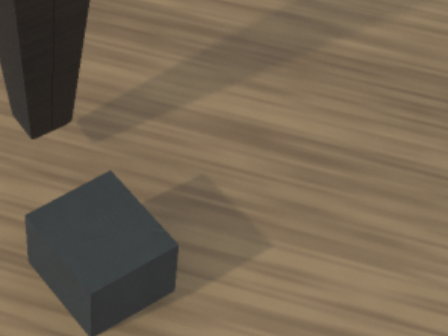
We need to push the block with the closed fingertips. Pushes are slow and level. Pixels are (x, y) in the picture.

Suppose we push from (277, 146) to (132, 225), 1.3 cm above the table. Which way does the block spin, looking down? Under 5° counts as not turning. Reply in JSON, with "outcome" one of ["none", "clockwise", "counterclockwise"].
{"outcome": "none"}
